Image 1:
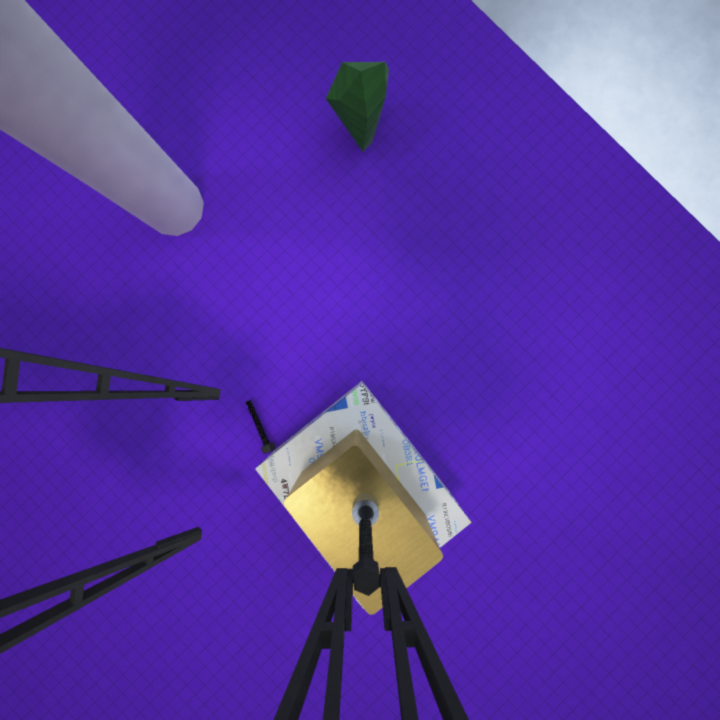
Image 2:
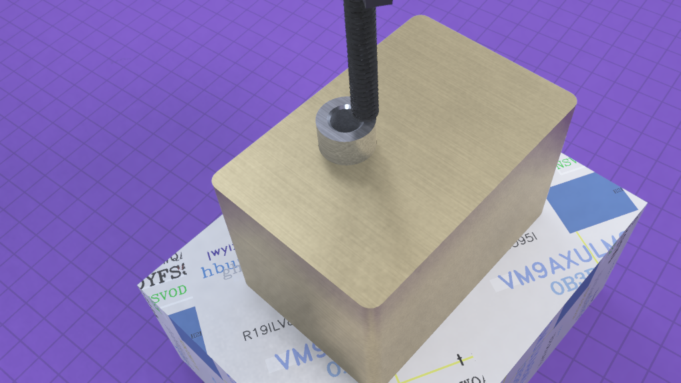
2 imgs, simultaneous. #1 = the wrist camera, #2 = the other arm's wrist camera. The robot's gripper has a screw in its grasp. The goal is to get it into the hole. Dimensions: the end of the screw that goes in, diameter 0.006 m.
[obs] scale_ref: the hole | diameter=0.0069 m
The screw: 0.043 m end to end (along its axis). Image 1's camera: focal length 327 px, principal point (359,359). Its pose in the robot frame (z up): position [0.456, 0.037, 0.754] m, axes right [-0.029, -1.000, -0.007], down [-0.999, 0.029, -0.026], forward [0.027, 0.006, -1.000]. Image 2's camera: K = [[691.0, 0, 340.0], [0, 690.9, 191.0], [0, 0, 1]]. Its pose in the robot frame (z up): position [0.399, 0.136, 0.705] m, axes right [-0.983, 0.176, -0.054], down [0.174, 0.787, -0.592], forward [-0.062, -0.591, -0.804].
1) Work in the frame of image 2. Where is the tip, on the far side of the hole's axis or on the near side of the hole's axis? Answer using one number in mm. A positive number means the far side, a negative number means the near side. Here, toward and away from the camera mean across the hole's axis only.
0.4
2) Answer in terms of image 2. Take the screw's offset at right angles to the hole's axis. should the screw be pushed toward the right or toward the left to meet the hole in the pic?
toward the left
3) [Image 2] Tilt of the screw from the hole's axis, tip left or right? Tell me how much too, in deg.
0°
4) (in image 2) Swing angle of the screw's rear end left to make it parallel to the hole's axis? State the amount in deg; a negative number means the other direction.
0
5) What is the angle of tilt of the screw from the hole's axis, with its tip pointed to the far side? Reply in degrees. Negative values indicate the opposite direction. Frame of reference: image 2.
0
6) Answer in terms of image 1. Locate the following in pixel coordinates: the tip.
(365,523)
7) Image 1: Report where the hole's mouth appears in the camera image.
(365,513)
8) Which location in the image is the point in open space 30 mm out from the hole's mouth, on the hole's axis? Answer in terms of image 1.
(366,548)
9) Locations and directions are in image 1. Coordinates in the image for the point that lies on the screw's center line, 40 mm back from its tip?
(366,576)
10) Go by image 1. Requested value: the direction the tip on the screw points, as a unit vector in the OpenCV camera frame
[0.01, 0.04, 1.00]
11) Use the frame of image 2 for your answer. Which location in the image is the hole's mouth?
(345,118)
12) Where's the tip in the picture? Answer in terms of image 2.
(365,112)
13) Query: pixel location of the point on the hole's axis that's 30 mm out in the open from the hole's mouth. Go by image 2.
(337,4)
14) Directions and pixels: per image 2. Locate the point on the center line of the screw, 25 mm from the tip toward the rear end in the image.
(360,19)
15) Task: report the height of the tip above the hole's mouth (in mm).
1.1 mm
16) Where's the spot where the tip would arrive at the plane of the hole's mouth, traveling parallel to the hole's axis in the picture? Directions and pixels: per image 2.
(365,116)
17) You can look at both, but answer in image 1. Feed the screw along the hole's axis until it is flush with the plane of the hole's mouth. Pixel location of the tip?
(365,522)
